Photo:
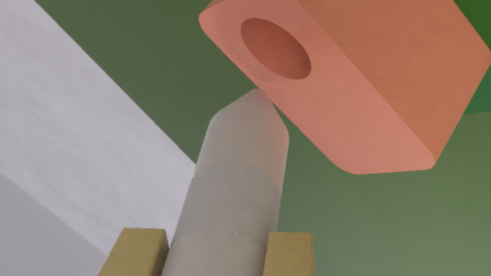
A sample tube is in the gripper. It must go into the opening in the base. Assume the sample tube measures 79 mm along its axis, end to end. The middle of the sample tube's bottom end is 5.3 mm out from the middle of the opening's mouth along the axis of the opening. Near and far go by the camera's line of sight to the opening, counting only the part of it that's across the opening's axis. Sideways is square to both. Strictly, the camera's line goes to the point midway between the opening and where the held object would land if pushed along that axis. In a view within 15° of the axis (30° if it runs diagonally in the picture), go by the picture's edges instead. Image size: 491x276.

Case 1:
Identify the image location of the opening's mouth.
(275, 49)

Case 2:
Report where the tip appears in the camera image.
(257, 96)

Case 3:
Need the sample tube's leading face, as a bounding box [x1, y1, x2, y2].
[248, 88, 266, 104]

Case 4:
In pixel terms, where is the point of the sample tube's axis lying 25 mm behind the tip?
(244, 155)

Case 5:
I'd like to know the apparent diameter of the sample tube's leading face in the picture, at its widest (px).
19

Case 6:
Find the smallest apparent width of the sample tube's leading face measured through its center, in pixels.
15

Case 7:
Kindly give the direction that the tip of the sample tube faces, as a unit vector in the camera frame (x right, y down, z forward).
[0.02, -0.62, 0.79]

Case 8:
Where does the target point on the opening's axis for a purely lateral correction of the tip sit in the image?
(264, 64)

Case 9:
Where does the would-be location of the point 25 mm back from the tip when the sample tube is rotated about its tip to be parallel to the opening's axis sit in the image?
(203, 168)

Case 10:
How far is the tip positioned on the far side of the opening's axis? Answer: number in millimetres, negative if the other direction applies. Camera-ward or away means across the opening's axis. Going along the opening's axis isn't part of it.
16

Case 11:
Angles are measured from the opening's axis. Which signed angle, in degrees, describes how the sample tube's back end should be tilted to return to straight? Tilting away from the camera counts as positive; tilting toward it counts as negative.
+32.2°

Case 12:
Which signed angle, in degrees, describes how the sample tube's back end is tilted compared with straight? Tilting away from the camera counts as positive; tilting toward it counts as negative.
-32.2°

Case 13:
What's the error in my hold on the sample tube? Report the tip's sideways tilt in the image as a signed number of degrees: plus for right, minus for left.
-13.0°

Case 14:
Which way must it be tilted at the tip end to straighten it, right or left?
right
